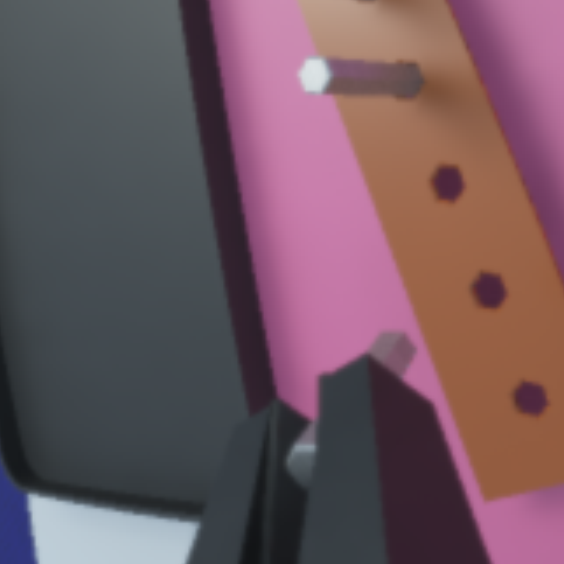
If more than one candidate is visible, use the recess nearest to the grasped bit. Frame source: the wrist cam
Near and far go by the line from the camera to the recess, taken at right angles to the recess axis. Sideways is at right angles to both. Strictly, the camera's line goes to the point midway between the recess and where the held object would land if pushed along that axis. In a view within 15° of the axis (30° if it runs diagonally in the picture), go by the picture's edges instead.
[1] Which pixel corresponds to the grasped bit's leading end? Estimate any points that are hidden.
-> (395, 348)

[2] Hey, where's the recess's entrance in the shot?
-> (488, 291)

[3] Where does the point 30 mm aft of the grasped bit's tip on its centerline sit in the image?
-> (336, 434)

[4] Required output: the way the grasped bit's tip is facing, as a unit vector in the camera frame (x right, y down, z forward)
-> [0.32, -0.13, 0.94]

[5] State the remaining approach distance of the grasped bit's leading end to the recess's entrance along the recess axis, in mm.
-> 35.5 mm

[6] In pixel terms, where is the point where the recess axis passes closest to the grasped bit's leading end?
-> (387, 328)

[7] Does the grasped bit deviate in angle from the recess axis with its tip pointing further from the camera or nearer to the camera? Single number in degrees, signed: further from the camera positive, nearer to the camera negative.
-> 13.1

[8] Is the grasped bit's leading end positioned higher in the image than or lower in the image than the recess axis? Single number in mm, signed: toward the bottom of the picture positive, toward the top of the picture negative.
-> 3.6

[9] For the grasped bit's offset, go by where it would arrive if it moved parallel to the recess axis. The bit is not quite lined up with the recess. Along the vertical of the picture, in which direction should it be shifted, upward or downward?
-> Upward

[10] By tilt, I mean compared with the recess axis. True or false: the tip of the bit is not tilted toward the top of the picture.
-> False

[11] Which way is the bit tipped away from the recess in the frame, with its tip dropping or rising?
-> rising
